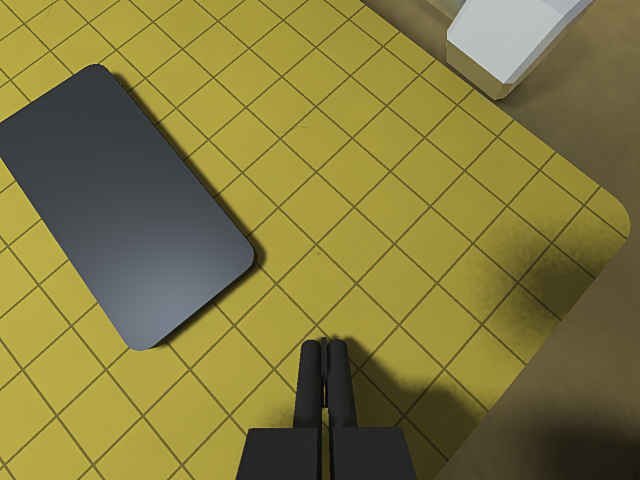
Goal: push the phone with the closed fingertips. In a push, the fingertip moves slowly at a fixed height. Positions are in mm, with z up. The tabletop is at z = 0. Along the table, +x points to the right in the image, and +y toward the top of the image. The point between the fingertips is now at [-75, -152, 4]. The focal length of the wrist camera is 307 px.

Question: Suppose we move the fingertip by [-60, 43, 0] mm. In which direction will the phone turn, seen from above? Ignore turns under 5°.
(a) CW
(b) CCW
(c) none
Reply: c
